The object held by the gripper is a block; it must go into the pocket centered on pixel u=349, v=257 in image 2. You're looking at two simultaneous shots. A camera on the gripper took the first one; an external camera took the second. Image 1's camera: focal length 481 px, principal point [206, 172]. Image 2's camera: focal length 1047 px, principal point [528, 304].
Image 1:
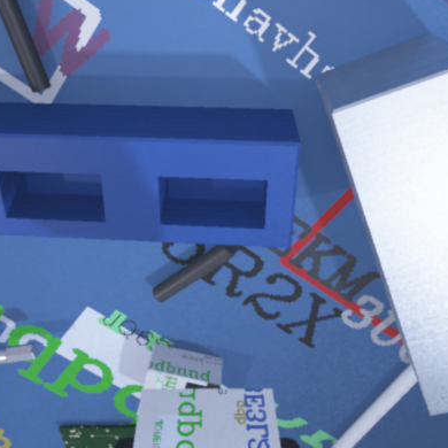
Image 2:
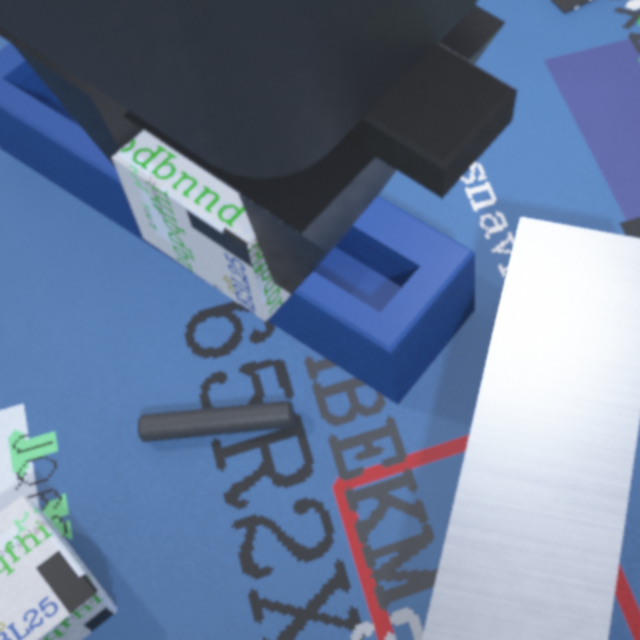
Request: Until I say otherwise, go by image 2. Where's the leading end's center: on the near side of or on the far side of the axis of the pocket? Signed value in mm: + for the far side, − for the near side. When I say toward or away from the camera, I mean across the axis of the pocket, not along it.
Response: -18.1
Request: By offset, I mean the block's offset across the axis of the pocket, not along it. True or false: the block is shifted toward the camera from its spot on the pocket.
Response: True
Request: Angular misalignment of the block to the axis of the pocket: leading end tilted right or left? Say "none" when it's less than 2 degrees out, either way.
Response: left
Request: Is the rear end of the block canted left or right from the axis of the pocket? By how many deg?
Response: right, 3 degrees
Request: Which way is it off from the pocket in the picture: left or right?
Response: Left
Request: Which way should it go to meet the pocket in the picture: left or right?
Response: Right
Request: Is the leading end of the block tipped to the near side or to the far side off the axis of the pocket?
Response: far side
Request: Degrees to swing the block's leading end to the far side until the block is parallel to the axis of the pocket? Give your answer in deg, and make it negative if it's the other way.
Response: -4
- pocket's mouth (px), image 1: [212, 203]
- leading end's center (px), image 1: [206, 408]
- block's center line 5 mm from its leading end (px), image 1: [206, 431]
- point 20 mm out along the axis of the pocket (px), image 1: [205, 250]
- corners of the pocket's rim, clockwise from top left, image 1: [157, 176], [267, 180], [264, 229], [160, 224]
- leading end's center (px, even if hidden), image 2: [231, 254]
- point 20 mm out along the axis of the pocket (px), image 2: [338, 199]
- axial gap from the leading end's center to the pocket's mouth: 36.1 mm
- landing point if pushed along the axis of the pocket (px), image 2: [268, 357]
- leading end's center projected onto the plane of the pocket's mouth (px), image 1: [217, 291]
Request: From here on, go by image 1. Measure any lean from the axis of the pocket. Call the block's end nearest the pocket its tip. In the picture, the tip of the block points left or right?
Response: left
